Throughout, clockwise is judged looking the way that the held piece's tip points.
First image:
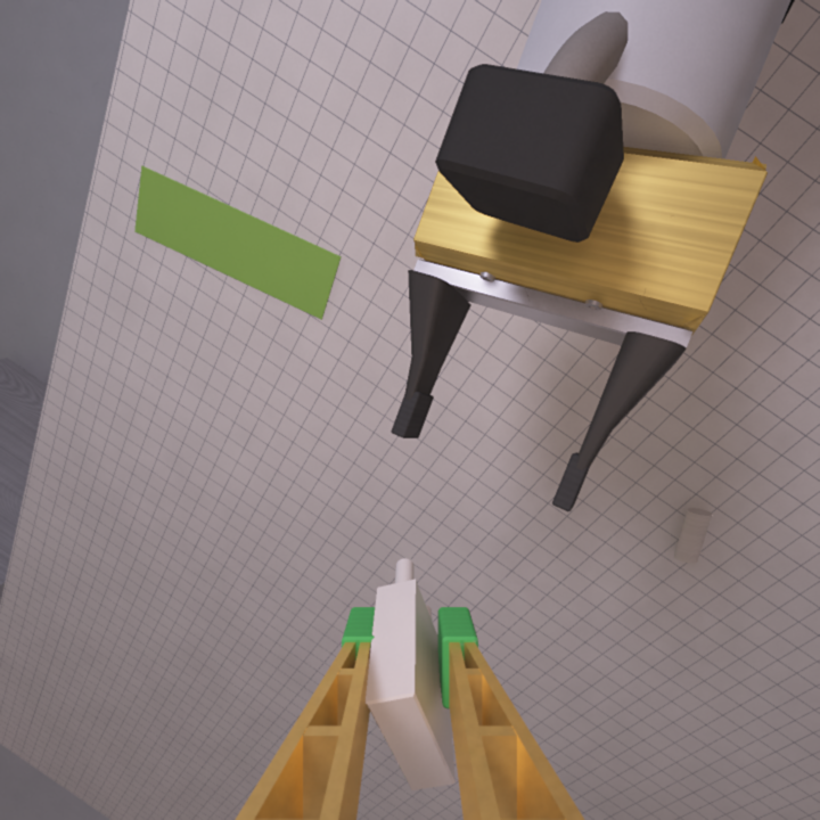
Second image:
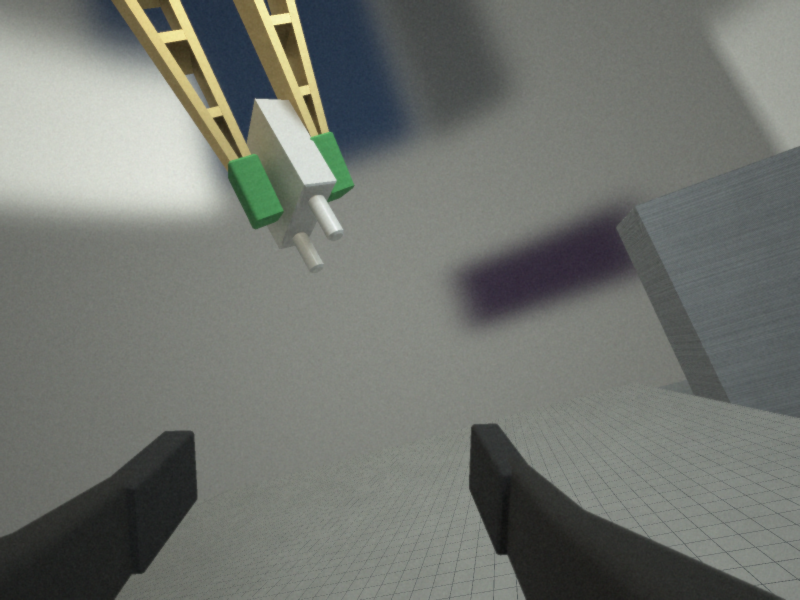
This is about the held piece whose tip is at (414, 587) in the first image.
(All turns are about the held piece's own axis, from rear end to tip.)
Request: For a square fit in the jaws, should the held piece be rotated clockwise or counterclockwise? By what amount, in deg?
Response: clockwise, 17 deg
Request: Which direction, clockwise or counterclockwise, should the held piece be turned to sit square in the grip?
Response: clockwise
